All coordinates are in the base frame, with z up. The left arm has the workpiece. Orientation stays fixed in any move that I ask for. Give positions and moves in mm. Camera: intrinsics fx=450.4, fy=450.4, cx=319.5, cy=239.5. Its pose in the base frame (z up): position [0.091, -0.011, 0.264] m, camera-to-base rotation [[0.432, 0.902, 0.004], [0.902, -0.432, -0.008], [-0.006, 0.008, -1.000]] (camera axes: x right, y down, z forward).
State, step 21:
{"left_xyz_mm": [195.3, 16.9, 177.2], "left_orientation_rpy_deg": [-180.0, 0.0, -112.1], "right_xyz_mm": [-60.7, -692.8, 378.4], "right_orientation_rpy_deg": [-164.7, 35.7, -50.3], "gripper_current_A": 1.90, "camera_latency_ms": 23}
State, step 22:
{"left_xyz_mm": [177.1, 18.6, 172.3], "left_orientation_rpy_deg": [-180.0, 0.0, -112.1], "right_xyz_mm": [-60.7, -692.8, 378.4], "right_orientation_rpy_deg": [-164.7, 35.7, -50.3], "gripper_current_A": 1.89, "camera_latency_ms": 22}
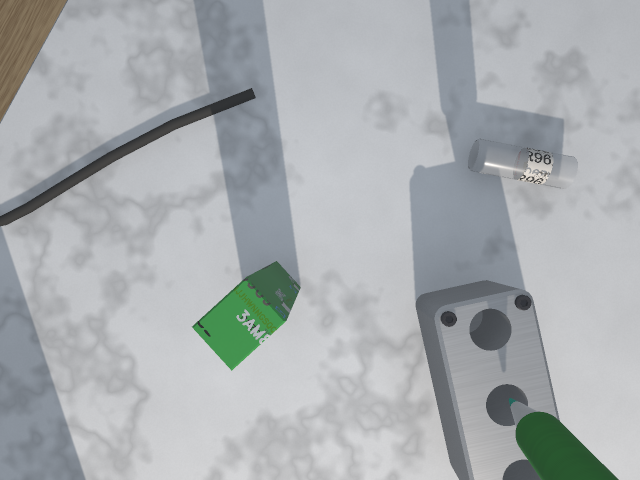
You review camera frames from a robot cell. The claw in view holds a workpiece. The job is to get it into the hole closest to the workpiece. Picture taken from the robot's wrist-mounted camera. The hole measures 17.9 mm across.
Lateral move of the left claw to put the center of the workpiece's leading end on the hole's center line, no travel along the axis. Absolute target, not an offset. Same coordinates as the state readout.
[181.8, 17.7, 172.3]
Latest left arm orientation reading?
[-180.0, 0.0, -112.1]
